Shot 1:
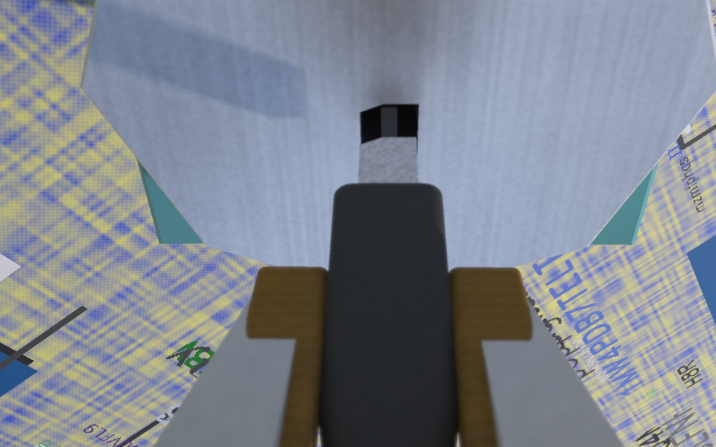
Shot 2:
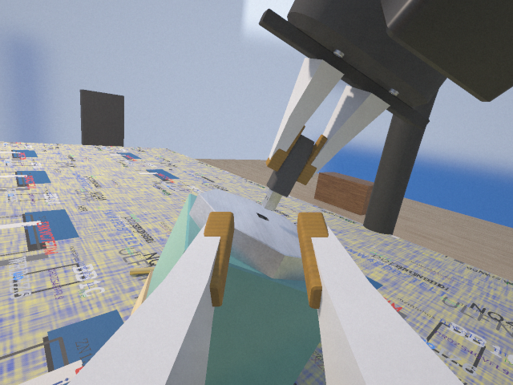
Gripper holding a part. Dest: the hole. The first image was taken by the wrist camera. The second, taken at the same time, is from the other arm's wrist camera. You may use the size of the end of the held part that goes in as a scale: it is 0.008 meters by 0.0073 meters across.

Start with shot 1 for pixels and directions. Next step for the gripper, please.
It's lined up and straight, so push it straight in.
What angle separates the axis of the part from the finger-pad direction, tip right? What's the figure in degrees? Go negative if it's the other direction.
0
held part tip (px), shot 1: (387,160)
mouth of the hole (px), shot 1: (389,130)
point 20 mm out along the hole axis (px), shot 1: (389,229)
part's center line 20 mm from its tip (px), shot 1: (388,269)
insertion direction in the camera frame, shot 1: [0.03, -0.68, 0.73]
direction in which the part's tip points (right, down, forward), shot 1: [0.03, -0.68, 0.74]
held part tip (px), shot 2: (267,208)
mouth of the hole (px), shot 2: (262,217)
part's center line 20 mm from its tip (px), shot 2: (282,179)
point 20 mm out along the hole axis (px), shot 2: (277,189)
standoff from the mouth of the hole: 6 mm
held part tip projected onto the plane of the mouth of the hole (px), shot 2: (263,217)
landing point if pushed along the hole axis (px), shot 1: (387,131)
